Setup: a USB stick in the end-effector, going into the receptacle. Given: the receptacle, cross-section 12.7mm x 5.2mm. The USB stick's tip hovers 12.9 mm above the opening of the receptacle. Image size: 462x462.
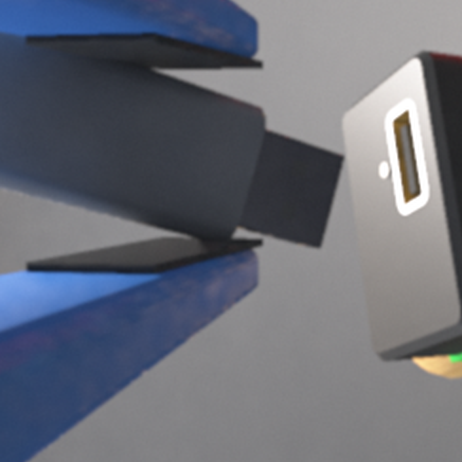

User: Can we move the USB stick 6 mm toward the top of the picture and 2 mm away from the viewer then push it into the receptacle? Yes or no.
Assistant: No. Tilt the USB stick's rear end 14 degrees toward the bottom of the picture, pivoting on its tip. Twist it 20 degrees anticlockwise, as seen from its rear end. Then make that move, and guide it straight in.
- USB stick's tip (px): [325, 201]
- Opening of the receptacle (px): [406, 156]
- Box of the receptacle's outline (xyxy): [390, 105, 423, 207]
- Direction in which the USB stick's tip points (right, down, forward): [0.78, 0.28, 0.56]
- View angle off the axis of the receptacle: 58 degrees
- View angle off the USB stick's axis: 62 degrees
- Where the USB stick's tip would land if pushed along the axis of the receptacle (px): [412, 203]
